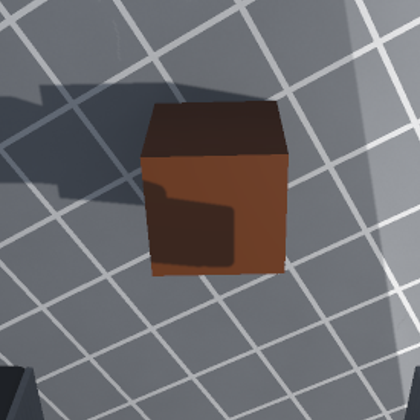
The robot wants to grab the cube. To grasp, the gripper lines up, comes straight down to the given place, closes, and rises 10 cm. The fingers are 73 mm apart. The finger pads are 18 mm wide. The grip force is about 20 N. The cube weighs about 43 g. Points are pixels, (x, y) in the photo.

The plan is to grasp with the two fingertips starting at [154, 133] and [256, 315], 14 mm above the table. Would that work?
No.
